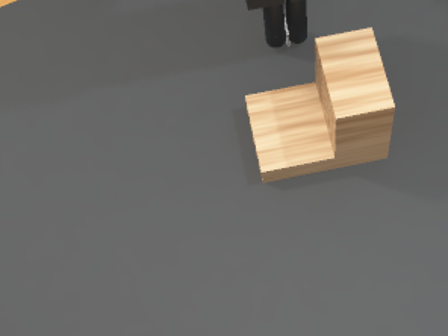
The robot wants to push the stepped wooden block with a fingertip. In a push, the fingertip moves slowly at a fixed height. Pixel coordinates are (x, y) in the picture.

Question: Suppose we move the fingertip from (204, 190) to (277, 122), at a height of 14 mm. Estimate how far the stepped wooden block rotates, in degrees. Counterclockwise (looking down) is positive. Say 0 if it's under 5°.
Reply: -13
